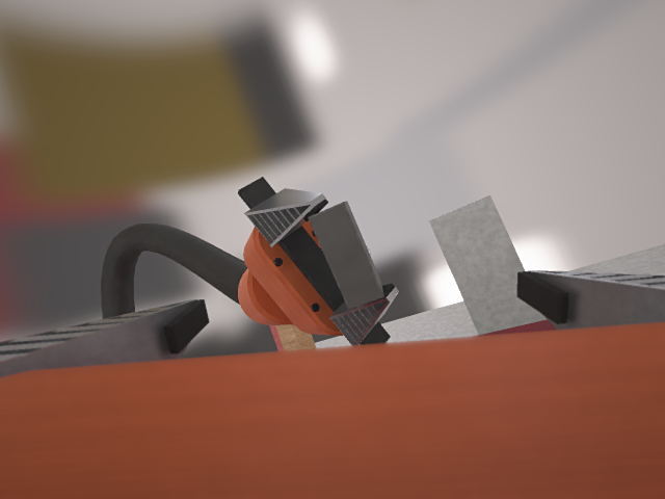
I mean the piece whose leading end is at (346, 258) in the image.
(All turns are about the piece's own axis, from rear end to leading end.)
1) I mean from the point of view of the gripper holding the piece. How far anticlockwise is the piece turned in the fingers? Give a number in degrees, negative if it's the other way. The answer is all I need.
15
